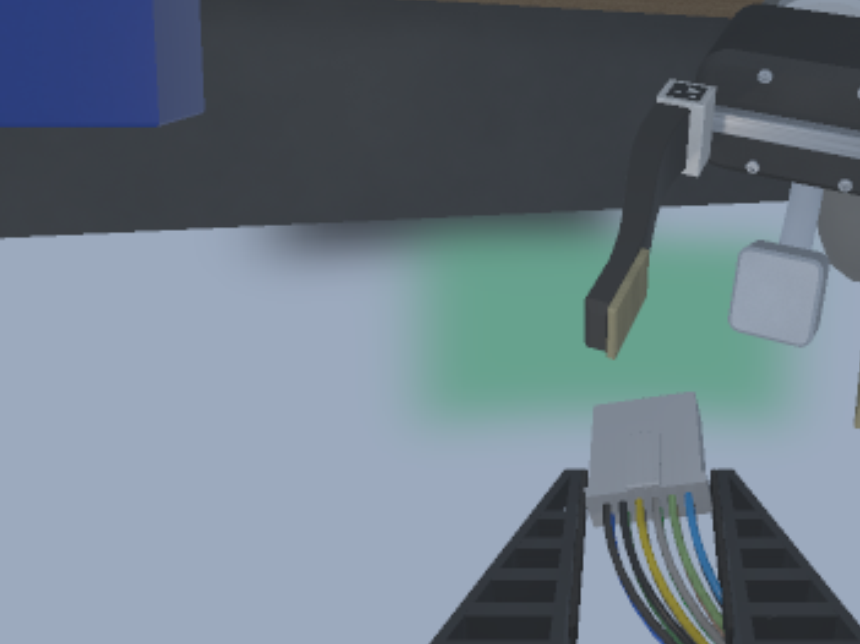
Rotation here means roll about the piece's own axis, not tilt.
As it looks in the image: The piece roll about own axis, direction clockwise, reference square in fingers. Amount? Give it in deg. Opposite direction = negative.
-11

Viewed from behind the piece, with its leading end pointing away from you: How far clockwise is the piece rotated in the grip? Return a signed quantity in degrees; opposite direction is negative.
-11

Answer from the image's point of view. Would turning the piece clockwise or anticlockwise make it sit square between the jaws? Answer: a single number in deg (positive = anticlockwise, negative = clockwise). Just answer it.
-11
